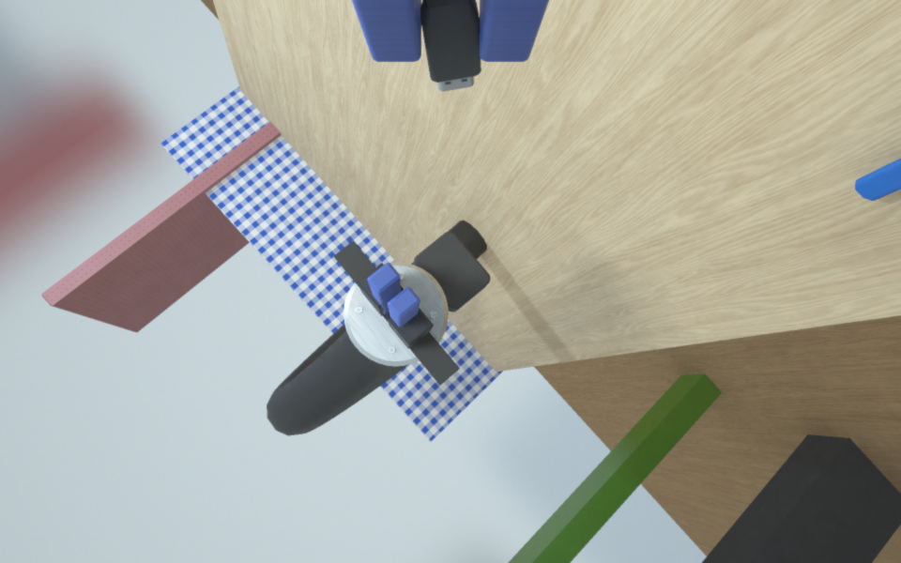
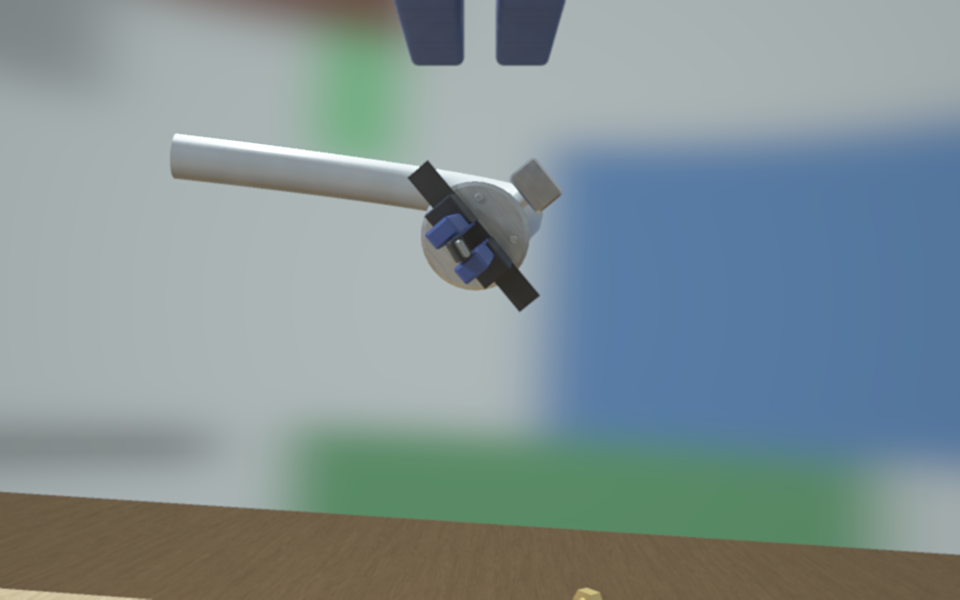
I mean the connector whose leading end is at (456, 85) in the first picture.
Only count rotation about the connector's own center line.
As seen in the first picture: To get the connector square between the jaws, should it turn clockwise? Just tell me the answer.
Yes
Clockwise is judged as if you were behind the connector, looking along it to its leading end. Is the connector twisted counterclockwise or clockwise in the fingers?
Counterclockwise
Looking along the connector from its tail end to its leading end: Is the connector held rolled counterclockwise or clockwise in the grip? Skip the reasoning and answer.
Counterclockwise
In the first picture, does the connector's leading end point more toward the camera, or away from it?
Away
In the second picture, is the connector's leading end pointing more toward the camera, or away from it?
Toward
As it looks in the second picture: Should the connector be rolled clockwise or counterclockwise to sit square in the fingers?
Counterclockwise
